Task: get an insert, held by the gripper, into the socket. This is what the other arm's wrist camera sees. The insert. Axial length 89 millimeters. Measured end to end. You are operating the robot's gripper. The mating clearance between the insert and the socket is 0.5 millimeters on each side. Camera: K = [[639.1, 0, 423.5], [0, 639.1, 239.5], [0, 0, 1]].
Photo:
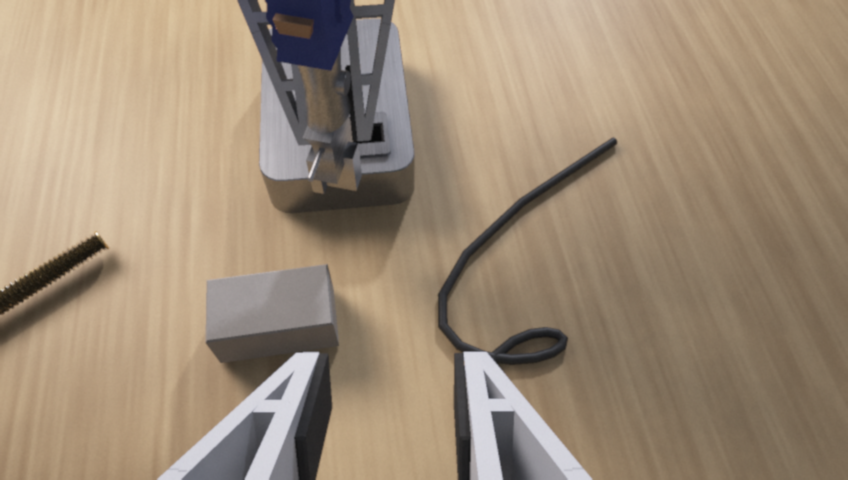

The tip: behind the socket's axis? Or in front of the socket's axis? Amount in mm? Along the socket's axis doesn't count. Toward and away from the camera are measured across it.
22.0 mm in front
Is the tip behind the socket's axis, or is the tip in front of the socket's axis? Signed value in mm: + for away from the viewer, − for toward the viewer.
-22.0
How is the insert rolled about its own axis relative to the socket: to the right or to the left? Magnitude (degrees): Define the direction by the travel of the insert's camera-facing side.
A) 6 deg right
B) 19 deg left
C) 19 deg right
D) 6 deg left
B
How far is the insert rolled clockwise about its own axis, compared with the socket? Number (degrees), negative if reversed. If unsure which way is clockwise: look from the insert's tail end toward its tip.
19
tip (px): (339, 179)
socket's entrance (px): (360, 133)
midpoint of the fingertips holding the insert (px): (335, 140)
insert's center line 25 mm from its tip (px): (331, 129)
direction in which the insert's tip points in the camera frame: [-0.01, 0.52, 0.85]
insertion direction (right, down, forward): [-0.01, 0.51, 0.86]
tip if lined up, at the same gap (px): (360, 126)
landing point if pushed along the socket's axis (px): (340, 187)
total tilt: 0 deg
